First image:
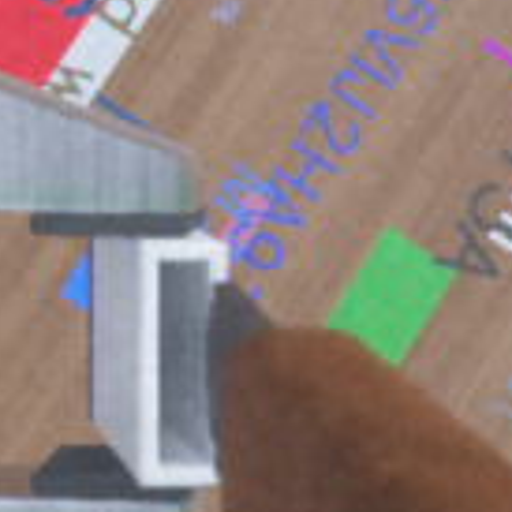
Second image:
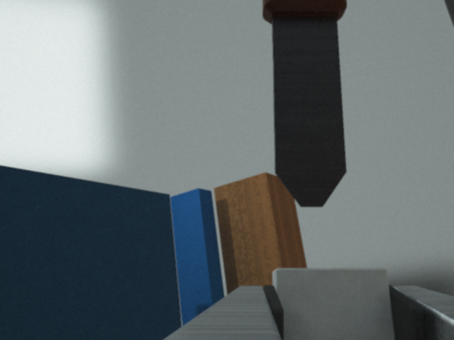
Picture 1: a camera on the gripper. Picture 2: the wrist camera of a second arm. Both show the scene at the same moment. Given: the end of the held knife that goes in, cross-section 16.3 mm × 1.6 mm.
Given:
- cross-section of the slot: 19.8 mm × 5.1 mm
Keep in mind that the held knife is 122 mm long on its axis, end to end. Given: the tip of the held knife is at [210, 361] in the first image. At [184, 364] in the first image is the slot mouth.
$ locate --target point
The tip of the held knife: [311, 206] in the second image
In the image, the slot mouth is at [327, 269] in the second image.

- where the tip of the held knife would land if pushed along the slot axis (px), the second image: [315, 269]
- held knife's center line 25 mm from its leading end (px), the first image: [249, 414]
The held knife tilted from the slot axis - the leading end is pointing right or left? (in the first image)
right
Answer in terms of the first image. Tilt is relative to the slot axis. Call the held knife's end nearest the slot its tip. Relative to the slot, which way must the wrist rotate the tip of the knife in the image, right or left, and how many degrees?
Left, 5 degrees
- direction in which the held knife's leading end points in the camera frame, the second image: [-0.01, 0.97, -0.22]
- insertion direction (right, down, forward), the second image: [0.00, 0.95, -0.31]
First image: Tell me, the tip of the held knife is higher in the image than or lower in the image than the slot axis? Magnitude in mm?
2.5 mm higher
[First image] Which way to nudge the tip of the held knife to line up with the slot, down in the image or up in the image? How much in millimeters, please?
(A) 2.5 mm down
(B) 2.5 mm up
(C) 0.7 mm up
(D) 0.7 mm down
A
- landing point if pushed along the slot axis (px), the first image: [181, 338]
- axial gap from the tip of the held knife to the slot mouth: 13.8 mm
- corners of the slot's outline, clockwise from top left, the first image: [157, 260], [210, 259], [210, 468], [157, 469]
